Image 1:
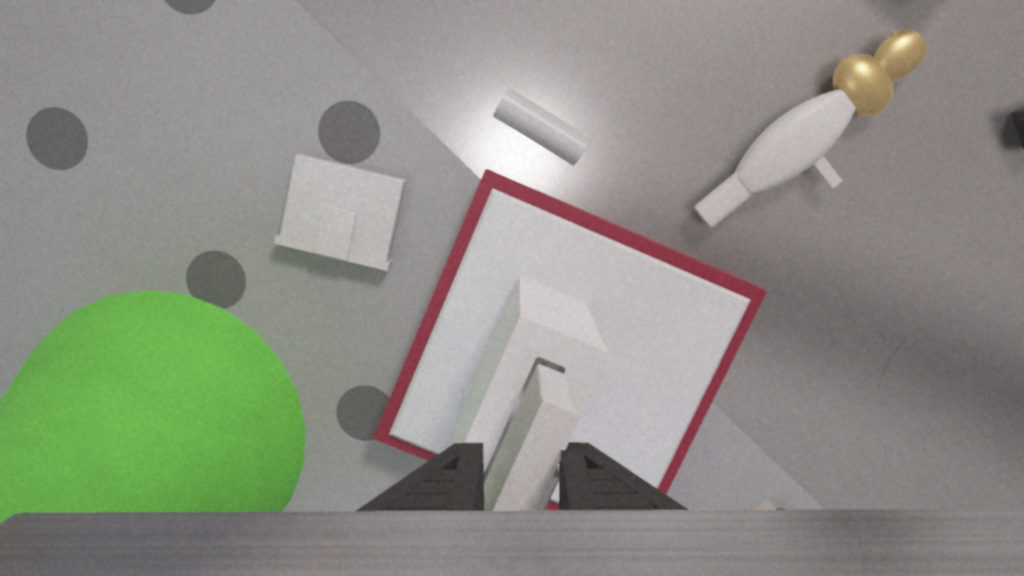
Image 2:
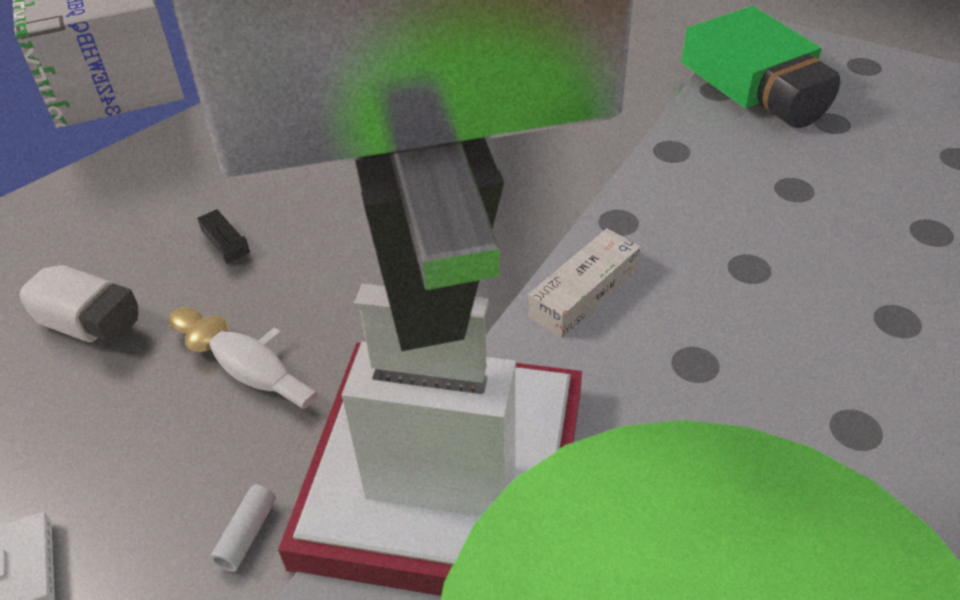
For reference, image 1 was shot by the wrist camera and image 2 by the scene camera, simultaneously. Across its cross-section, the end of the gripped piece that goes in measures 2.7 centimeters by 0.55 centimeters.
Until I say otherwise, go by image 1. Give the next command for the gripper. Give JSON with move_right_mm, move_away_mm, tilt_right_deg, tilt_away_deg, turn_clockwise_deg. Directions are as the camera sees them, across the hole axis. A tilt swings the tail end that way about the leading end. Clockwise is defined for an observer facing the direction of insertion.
{"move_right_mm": 0.0, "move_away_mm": 0.0, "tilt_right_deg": 0, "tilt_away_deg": 0, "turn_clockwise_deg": 0}
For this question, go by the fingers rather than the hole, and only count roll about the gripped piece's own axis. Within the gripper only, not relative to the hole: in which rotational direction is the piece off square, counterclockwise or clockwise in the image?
Clockwise
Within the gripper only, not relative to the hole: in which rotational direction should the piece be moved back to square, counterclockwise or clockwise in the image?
Counterclockwise
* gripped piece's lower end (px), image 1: (521, 436)
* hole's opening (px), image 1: (521, 428)
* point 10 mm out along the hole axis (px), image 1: (521, 449)
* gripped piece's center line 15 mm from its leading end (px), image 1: (522, 471)
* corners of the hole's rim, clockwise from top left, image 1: (536, 355), (566, 368), (506, 499), (477, 487)
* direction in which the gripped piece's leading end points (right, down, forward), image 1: [0.01, -0.18, 0.98]
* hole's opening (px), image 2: (429, 377)
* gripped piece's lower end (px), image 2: (428, 367)
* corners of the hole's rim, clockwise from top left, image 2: (377, 361), (488, 375), (484, 394), (371, 379)
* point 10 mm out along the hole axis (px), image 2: (426, 350)
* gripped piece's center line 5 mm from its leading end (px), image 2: (427, 353)
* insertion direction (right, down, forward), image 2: [0.03, 0.70, 0.72]
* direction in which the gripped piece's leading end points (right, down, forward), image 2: [0.03, 0.70, 0.72]
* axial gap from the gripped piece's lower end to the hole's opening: 3.9 mm
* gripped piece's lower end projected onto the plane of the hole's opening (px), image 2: (429, 377)
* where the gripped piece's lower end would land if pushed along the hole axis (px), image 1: (521, 428)
